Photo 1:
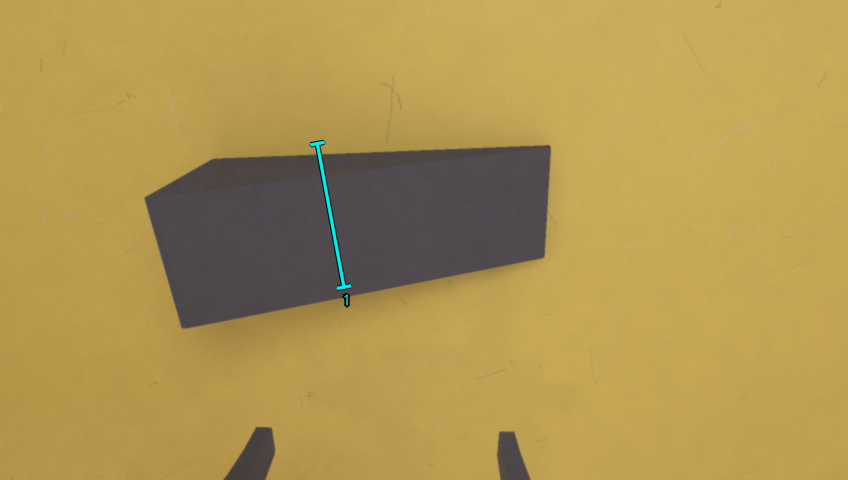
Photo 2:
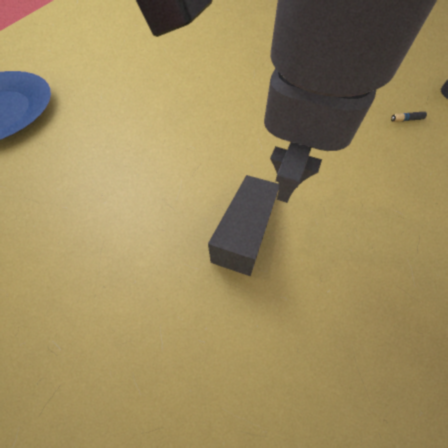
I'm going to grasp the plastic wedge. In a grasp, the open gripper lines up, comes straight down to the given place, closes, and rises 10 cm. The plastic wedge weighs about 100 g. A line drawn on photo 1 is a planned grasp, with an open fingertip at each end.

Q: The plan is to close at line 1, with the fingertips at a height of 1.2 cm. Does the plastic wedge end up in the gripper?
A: Yes
